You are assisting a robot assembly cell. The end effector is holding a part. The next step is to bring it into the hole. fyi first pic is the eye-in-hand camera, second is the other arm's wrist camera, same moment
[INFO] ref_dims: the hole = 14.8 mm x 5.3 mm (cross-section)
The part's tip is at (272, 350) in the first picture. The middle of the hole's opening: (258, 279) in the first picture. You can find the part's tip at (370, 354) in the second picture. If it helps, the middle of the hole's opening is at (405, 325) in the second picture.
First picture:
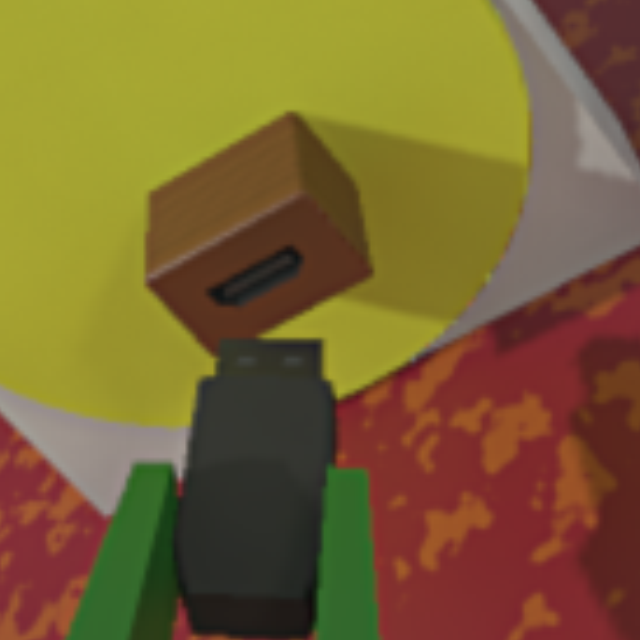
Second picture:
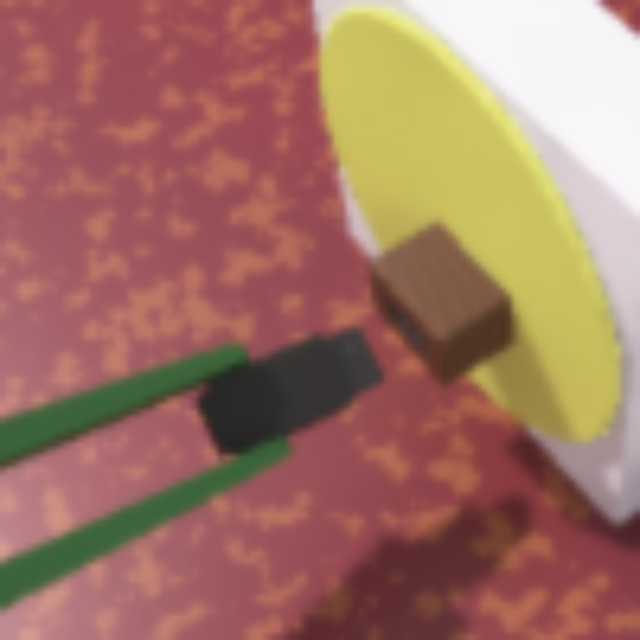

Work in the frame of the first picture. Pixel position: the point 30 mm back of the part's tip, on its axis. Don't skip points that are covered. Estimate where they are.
(254, 542)
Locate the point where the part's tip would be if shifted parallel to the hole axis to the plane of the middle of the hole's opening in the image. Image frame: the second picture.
(404, 333)
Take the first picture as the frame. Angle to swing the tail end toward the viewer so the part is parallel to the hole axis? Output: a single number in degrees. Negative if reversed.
-3
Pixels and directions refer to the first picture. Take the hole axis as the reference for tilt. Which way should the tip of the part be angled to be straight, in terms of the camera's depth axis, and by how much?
Toward the camera, 3°
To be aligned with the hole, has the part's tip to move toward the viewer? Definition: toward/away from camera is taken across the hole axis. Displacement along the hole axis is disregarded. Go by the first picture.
Yes
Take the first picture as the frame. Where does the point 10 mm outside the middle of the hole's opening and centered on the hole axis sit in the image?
(261, 333)
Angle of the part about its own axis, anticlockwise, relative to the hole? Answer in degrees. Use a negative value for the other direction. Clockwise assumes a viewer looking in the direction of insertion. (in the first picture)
-29
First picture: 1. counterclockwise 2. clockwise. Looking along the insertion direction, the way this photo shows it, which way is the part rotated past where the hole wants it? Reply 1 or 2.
2
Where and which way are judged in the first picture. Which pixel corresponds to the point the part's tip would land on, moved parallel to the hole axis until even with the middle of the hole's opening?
(269, 302)
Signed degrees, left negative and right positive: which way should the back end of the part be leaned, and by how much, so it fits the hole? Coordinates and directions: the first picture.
+7°
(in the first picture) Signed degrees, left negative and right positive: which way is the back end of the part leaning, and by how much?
-7°
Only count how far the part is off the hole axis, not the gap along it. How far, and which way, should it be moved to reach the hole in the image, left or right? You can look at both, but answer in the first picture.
1 mm left
